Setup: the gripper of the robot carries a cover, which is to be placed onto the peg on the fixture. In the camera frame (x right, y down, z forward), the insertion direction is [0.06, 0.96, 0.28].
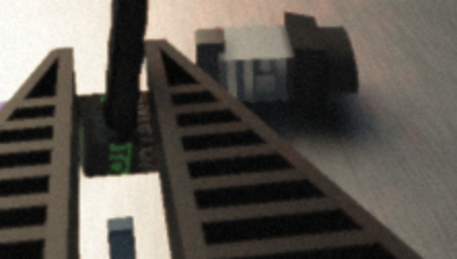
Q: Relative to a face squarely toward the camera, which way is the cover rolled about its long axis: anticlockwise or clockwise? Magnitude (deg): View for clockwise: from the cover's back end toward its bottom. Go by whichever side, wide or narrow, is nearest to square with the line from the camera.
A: 12° anticlockwise

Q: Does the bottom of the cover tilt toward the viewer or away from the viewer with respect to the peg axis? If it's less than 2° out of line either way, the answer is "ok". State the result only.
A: away

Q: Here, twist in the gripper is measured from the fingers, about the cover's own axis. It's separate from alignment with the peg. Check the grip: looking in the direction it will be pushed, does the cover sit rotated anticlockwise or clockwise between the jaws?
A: It sits rotated anticlockwise between the jaws.

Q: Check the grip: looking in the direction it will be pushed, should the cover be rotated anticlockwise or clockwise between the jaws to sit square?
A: It should be rotated clockwise between the jaws.

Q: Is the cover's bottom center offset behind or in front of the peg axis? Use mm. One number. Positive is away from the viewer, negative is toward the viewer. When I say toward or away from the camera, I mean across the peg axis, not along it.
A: 8.0

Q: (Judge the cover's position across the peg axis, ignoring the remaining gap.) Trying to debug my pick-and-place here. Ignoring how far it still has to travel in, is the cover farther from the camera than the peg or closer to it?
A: Farther

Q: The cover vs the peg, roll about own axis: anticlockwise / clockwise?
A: anticlockwise

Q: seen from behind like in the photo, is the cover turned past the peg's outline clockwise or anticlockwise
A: anticlockwise

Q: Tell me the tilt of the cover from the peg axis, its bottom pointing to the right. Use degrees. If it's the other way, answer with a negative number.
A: -7
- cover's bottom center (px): (116, 150)
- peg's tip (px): (120, 223)
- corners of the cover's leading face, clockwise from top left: (74, 127), (146, 122), (160, 174), (83, 180)
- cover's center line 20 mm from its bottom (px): (124, 67)
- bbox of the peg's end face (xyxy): [108, 215, 131, 231]
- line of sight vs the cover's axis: 48°
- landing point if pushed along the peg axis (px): (120, 199)
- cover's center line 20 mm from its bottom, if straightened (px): (109, 55)
